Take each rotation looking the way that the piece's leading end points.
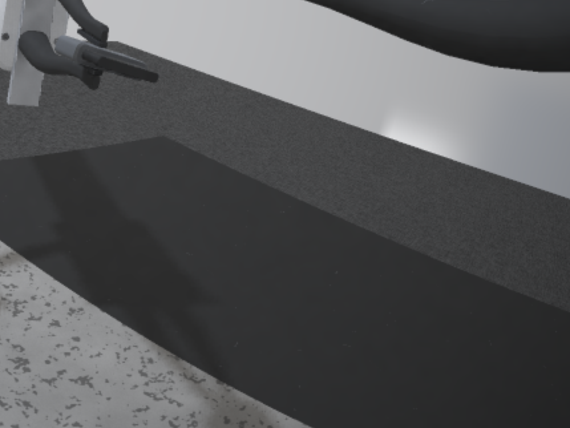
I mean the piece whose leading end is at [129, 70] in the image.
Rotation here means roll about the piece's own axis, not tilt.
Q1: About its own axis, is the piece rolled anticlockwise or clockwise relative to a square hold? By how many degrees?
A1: anticlockwise, 13°

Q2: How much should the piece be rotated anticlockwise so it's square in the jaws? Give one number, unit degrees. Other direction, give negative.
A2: -13
